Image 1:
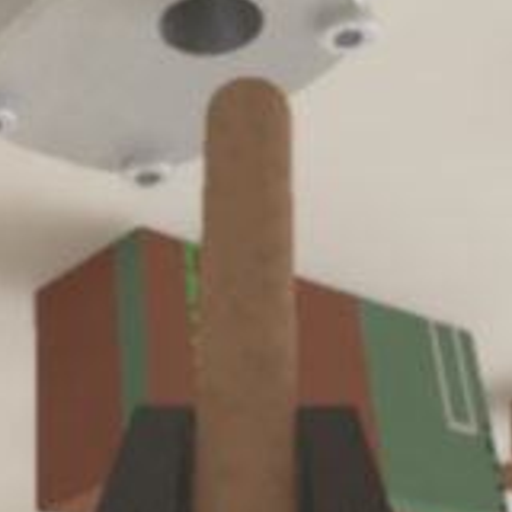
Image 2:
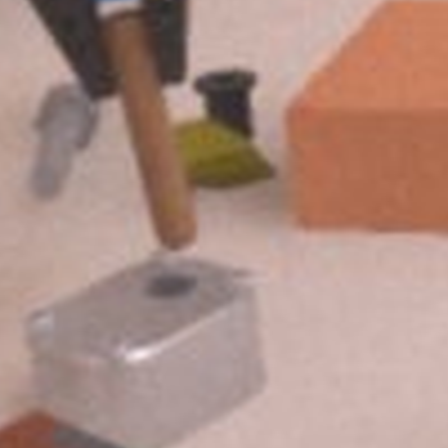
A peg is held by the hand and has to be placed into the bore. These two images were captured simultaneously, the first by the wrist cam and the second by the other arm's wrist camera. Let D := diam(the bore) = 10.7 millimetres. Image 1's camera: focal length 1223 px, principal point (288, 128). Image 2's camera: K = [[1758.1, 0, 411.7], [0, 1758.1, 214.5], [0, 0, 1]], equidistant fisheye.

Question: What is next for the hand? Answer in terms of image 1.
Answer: Swing the peg's tail end 6° right, pivoting on its leading end. Move the peg 3 mm left. Then slide it straight in.
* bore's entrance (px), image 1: (211, 24)
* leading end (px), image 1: (249, 84)
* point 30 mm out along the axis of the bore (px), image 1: (240, 300)
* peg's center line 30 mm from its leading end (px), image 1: (246, 379)
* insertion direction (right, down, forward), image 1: [-0.12, -0.84, 0.52]
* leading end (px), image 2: (180, 248)
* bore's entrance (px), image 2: (170, 286)
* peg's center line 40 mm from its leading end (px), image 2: (131, 51)
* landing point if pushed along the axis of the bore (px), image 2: (185, 284)
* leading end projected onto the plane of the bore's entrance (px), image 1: (241, 20)
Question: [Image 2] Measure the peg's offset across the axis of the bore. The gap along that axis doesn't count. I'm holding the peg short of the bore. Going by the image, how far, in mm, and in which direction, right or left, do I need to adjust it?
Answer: 3 mm, left
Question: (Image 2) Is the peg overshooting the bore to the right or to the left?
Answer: right
